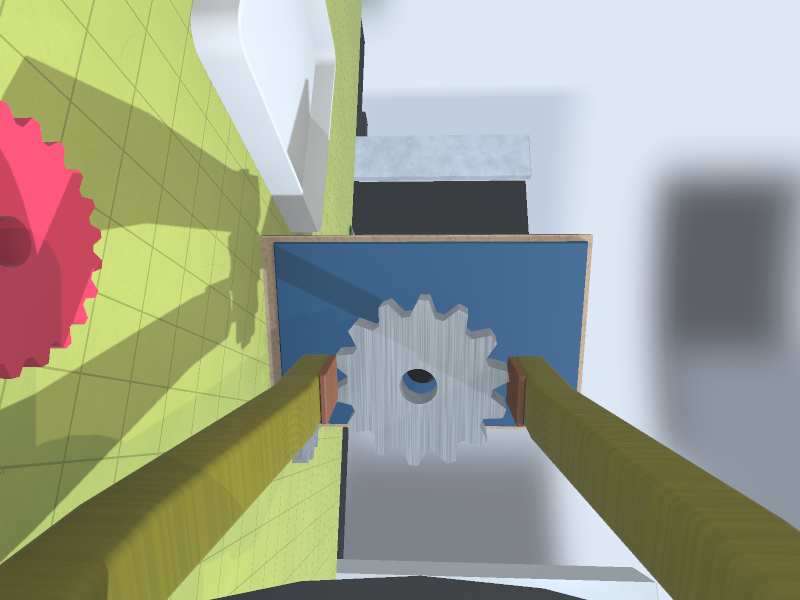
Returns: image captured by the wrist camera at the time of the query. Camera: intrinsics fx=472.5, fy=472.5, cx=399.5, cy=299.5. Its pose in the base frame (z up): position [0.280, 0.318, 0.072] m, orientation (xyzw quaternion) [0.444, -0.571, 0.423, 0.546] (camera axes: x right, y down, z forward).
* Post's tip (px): (422, 369)
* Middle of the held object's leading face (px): (420, 376)
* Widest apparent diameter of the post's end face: 23 px
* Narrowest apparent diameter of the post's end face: 21 px
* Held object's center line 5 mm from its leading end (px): (419, 382)
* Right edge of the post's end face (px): (433, 369)
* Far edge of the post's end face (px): (422, 380)
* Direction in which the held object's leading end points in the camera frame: [0.13, -0.23, 0.96]
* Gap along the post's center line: 7 mm
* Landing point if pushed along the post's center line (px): (420, 369)
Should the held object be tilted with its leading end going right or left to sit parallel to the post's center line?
Left
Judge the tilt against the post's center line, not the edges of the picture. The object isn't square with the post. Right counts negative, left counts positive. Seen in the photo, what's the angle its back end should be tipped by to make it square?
-5°
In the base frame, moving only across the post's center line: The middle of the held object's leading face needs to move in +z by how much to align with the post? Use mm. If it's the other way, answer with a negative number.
1
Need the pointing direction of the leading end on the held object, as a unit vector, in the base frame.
[-0.01, -1.00, 0.09]
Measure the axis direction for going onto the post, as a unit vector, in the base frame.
[-0.04, -1.00, 0.00]
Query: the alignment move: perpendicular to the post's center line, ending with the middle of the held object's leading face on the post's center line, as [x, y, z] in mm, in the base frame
[0.0, 0.0, 0.7]
